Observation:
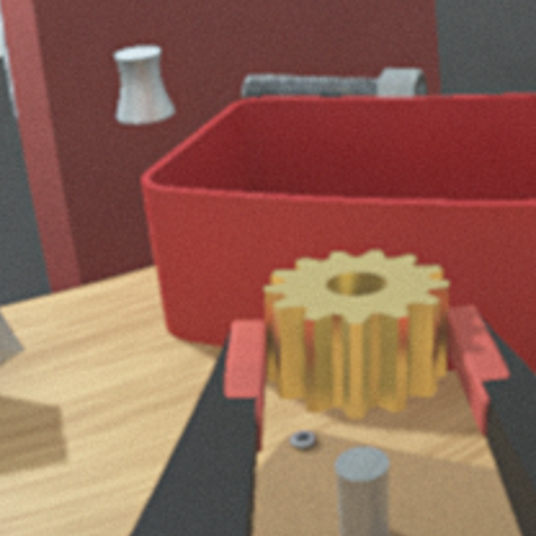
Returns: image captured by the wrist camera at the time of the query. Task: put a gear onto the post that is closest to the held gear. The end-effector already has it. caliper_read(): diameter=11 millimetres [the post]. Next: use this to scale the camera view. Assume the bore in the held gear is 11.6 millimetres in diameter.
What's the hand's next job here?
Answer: Swing the gear's top 3° left and 7° closer to the camera, pivoting on its lower end. Move the gear 0.7 mm closer to the camera. Then push it straight on.
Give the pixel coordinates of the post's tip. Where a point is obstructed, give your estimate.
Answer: [362, 463]
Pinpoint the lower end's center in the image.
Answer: [356, 372]
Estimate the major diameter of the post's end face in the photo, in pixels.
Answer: 53 px
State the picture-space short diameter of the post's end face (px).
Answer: 34 px
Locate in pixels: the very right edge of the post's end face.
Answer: [388, 461]
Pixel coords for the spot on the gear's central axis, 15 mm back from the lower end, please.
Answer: [356, 304]
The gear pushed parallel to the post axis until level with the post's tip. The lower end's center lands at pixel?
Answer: [361, 461]
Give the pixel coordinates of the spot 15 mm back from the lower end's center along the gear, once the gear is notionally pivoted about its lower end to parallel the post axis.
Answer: [353, 309]
